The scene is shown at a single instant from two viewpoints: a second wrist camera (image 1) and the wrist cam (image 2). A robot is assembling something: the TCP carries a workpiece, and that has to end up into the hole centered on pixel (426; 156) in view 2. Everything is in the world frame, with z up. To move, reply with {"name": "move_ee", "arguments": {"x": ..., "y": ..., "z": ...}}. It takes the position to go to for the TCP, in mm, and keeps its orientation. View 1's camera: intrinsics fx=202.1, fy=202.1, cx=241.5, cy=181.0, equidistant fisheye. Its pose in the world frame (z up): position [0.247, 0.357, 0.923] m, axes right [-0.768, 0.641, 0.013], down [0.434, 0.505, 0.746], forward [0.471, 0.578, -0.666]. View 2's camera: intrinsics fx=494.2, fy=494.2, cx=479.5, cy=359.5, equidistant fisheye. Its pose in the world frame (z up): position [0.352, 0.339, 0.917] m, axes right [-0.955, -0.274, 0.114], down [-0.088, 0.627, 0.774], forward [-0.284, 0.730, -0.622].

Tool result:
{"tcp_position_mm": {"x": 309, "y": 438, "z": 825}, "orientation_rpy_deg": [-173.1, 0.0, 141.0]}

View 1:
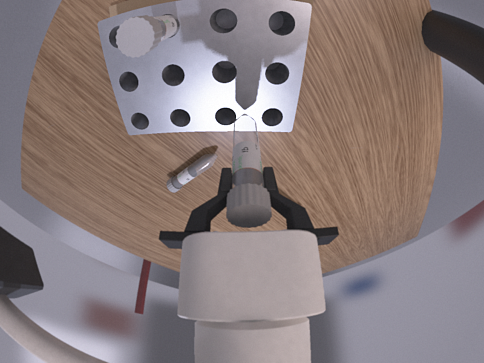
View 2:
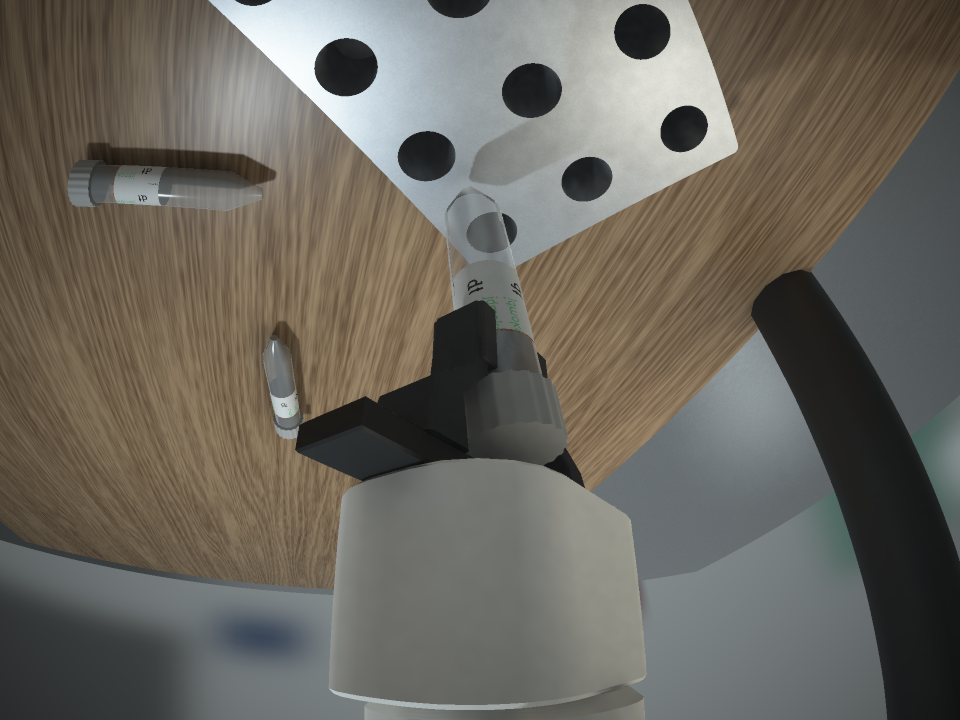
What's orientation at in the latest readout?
[-173.1, 0.0, 141.0]

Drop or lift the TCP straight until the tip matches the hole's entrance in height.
{"name": "move_ee", "arguments": {"x": 309, "y": 438, "z": 817}}
